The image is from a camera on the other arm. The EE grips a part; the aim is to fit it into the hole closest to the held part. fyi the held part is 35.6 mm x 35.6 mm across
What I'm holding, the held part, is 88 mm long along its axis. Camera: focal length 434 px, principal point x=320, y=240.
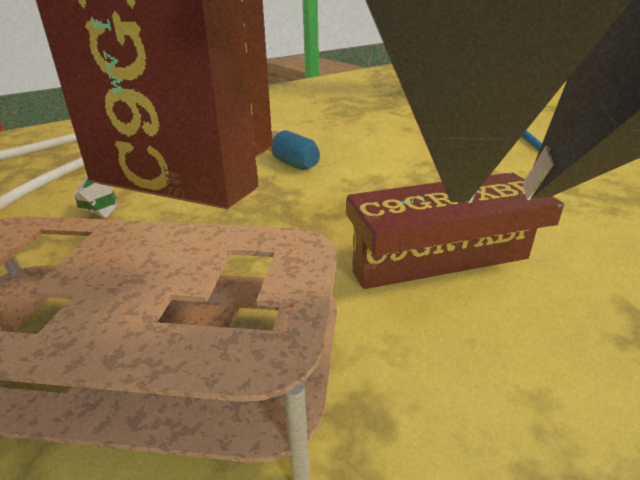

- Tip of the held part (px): x=208, y=169
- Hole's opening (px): x=237, y=284
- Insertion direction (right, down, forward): [0.02, 0.85, 0.53]
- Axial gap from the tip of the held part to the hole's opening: 41 mm
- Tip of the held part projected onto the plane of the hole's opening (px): x=231, y=304
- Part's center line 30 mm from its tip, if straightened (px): x=184, y=25
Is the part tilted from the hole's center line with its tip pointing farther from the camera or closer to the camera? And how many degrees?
Closer, 2 degrees
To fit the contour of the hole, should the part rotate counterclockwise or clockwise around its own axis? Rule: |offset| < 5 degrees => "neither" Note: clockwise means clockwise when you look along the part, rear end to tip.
Counterclockwise
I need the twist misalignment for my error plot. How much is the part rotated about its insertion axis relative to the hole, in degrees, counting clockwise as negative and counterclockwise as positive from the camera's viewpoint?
-17°
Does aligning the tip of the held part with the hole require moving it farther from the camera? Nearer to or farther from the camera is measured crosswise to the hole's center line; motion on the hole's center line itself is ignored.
Yes
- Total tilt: 2 degrees
